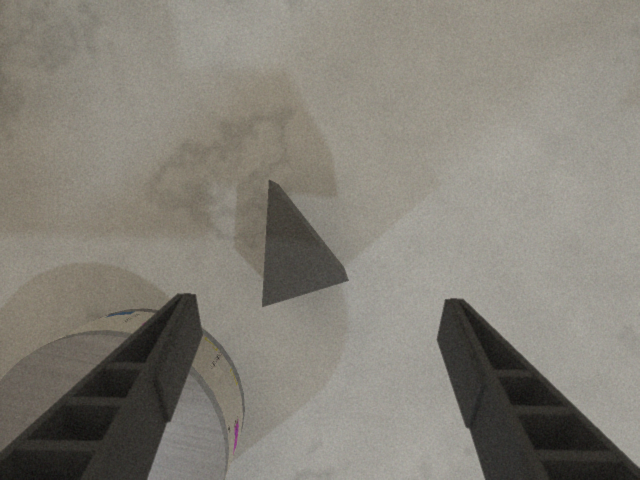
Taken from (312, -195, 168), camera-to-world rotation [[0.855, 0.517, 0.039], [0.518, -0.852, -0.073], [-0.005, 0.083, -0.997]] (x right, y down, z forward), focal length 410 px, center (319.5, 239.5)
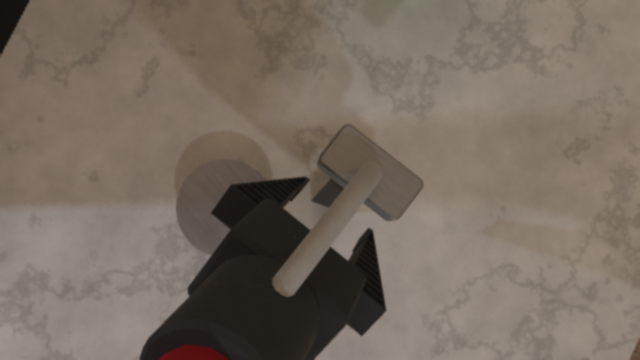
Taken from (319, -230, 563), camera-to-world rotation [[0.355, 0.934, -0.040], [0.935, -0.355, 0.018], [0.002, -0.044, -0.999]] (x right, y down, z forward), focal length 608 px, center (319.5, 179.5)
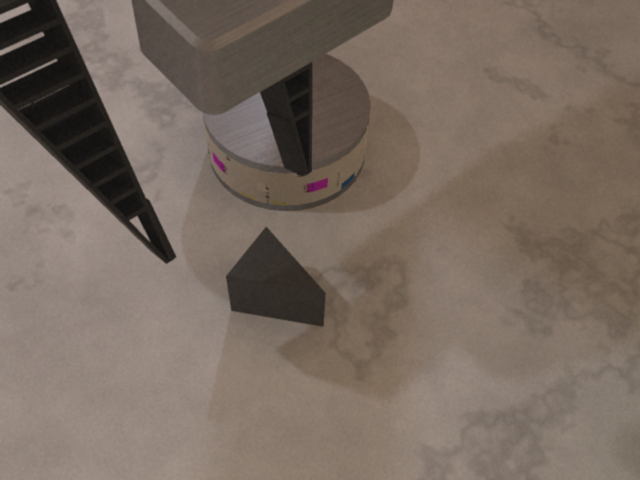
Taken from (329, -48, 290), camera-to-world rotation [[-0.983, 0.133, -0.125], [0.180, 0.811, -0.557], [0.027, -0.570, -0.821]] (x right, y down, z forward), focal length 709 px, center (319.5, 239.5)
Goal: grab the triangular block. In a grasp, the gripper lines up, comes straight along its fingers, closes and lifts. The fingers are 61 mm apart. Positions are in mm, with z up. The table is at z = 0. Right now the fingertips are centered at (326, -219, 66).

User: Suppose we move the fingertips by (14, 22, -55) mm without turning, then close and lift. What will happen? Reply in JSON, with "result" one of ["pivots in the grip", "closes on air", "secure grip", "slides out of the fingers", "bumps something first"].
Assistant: {"result": "bumps something first"}
